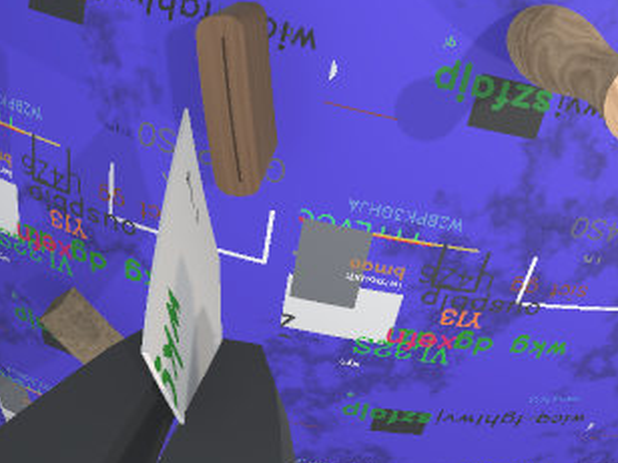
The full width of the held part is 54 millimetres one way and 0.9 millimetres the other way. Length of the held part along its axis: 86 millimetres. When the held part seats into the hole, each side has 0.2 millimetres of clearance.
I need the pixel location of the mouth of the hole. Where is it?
[230, 112]
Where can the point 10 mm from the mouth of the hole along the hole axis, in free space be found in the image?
[223, 122]
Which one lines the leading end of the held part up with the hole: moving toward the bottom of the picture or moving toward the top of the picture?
up
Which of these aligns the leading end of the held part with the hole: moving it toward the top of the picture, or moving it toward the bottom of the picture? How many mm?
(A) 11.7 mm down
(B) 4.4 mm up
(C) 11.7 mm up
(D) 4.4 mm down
C
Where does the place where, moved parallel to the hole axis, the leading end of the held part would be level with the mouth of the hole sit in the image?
[231, 143]
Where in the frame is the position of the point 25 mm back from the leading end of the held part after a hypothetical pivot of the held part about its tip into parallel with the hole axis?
[175, 234]
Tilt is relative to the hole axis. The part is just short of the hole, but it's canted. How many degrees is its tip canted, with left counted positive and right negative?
+12°
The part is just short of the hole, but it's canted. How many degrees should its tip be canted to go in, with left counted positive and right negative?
-12°
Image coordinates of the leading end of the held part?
[201, 190]
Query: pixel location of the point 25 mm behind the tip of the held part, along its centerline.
[197, 242]
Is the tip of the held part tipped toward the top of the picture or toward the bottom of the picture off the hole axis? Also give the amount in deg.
6 deg up
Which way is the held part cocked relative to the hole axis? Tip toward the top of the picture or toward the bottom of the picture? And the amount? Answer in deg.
6 deg up
